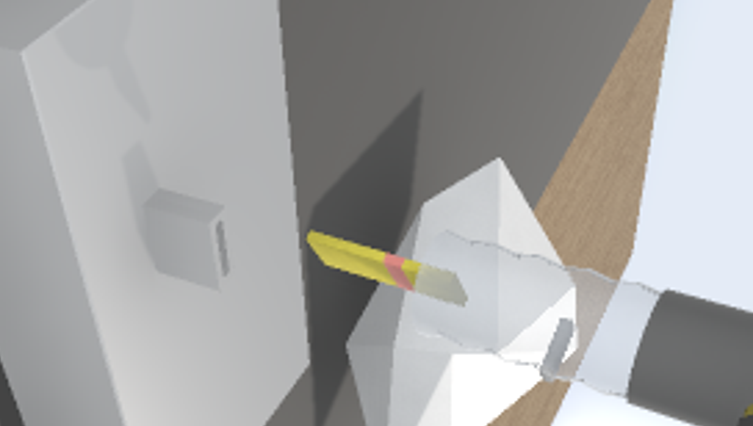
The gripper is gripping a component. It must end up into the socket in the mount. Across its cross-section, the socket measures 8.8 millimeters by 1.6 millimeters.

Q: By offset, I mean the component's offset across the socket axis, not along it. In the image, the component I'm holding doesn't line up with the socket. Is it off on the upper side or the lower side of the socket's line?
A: upper
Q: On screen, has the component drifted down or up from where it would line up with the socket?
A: Up
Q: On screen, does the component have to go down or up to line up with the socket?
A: Down
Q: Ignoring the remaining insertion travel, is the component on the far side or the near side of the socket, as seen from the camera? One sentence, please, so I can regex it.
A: It is on the far side.
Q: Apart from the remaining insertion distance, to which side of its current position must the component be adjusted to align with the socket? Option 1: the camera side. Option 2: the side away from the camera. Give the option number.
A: 1
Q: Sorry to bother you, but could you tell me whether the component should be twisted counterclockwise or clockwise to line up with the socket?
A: Clockwise
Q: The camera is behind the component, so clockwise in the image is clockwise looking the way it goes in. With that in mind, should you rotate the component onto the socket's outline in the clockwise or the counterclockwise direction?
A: Rotate it in the clockwise direction.
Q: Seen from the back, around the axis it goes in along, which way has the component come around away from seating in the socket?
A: Counterclockwise
